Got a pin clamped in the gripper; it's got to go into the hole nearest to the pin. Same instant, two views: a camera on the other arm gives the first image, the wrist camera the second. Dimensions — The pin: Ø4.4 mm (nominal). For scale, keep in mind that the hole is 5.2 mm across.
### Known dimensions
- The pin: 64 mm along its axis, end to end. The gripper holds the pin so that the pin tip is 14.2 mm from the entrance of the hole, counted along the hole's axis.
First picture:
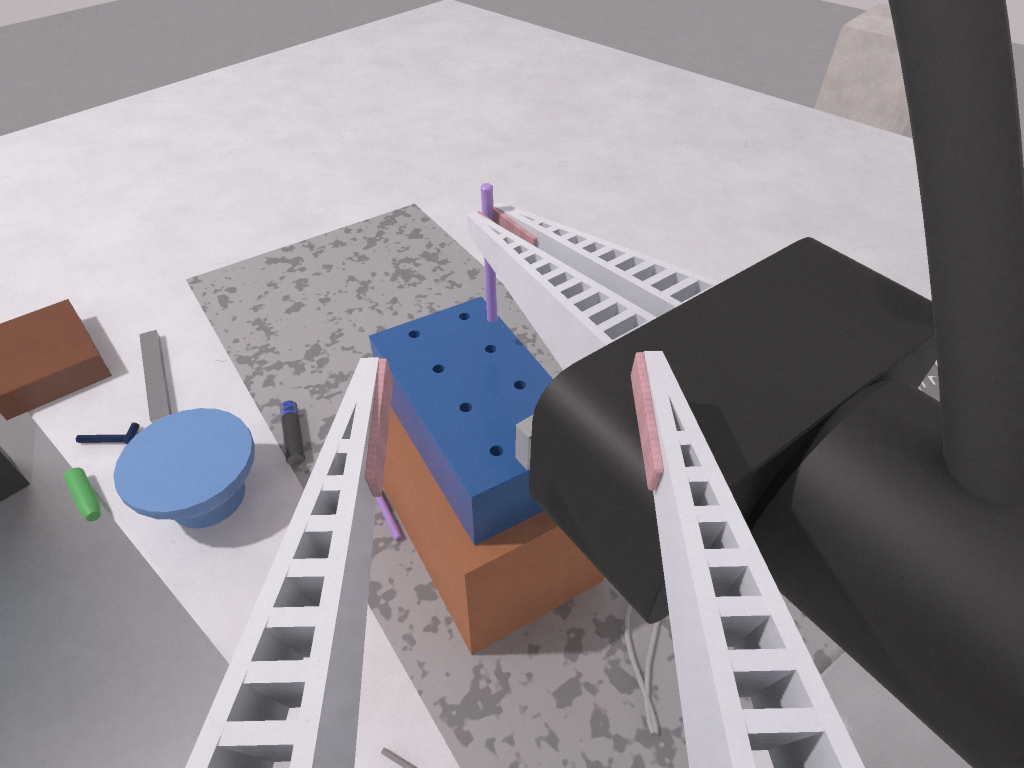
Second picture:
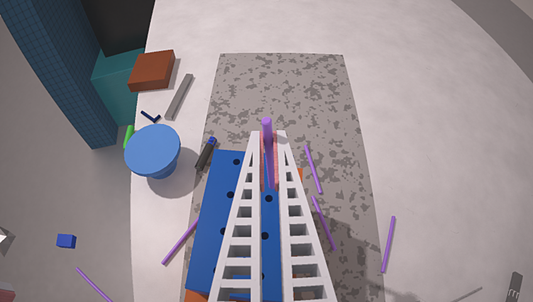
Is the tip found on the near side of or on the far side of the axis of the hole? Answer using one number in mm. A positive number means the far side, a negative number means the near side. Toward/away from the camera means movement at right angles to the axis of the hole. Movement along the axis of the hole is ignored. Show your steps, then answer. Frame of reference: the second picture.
The second picture: tip at (272, 186), hole at (268, 198)
The first picture: tip at (492, 319), hole at (490, 348)
Let g be the gap along the axis, d the offset away from the second picture's camera, and s the offset to the right in the second picture
s ≈ 2.3 mm
In the second picture it looks 7.3 mm out along the axis: 0.4 g + 0.91 d - 0.01 s = 7.3
In the first picture it looks 12.3 mm out along the axis: 0.73 g + 0.56 d + 0.39 s = 12.3
Solving: g = 14.3 mm, d = 1.8 mm
Final answer: 1.8
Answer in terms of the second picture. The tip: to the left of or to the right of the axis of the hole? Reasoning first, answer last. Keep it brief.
Tip at (272, 186), hole at (268, 198)
Gap along the axis ≈ 14.2 mm
Pushed straight in, it lands at (272, 195)
Its miss has a component of 3.6 px right
Scale that way ≈ 1.55 px/mm
Offset = 3.6 / 1.55 = 2.3 mm
Final answer: right
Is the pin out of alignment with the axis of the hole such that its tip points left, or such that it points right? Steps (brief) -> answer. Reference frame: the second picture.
Tip at (272, 186)
50 mm back along its center line: (268, 139)
If it were straight, that would be at (272, 137)
The difference has a component of 4.1 px left
At about 2.2 px/mm, that's 4.1 / 2.2 = 1.9 mm
Its top leans asin(1.9 / 50) = 2° that way, so its tip points right
Final answer: right
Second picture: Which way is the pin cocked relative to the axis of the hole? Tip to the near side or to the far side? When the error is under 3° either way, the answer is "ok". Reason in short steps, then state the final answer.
If it were straight, the pin would be seen about 26° from end-on
It's seen about 25° from end-on
Its top leans 26 - 25 = 1° to the near side, so its tip points to the far side
Final answer: ok
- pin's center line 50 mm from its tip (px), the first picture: (488, 219)
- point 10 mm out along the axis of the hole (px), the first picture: (490, 331)
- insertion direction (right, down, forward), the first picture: [-0.01, 0.69, 0.72]
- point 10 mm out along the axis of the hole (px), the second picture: (268, 191)
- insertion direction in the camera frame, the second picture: [0.01, 0.57, 0.82]
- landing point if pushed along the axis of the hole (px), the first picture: (492, 344)
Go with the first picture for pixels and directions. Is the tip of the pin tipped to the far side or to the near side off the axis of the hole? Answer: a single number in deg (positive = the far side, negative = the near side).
2
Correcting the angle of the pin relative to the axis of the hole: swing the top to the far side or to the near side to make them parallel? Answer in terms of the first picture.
far side
